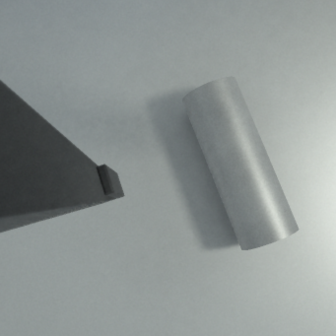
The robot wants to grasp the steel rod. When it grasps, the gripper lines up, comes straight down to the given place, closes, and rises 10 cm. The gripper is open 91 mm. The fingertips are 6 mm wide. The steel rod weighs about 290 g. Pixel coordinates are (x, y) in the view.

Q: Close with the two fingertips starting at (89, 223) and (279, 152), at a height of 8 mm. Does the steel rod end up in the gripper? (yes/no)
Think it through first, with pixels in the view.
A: Way in: clear.
The fingers overlap it by 18 mm from their tips.
Width at the pads: 25 mm
Once gripped, the pads press on it head-on.
Weight: about 290 g
Center of mass: (238, 162), 2 mm horizontally from the middle of where it's gripped
The pads can hold that.
Answer: yes
